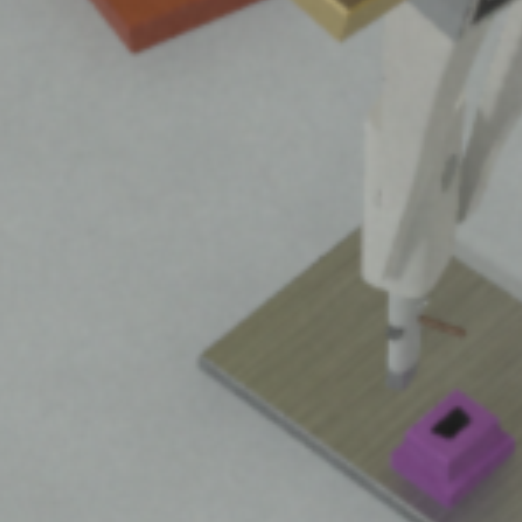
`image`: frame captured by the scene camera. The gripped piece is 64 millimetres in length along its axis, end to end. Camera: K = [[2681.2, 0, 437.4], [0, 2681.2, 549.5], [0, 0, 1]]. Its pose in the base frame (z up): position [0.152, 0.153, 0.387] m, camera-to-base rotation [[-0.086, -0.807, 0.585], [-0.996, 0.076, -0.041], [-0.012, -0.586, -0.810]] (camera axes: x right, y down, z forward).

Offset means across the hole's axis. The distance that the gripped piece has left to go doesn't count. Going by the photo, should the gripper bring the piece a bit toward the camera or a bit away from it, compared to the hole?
A bit toward the camera, 8.1 mm.

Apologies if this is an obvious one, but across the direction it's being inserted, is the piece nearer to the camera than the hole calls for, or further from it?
further

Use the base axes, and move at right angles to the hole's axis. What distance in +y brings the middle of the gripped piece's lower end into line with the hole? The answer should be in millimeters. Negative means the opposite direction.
-8.1

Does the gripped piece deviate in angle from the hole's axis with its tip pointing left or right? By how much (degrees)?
3° left

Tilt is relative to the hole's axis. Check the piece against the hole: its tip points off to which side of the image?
Left

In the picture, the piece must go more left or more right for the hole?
More right

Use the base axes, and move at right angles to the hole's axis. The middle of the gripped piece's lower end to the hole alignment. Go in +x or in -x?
-x

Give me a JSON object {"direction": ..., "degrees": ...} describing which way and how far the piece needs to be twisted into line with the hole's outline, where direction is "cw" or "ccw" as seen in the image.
{"direction": "cw", "degrees": 19}

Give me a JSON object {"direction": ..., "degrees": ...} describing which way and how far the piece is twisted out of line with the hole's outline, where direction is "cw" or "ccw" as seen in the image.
{"direction": "ccw", "degrees": 19}

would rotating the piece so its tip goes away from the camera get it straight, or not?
yes

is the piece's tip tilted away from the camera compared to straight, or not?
no

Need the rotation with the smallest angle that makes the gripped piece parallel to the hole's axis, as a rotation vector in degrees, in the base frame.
[-4, -4, 0]

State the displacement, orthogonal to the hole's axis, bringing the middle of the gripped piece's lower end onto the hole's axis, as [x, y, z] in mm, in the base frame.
[-8.6, -8.1, 0.0]
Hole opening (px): (452, 424)
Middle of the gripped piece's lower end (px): (402, 378)
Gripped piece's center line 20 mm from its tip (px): (406, 298)
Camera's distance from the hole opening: 47.7 cm
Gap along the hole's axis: 3.4 mm
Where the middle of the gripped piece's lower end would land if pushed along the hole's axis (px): (402, 390)
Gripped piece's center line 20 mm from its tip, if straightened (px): (399, 303)
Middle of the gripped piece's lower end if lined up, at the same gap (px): (452, 412)
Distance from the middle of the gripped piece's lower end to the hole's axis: 11.9 mm
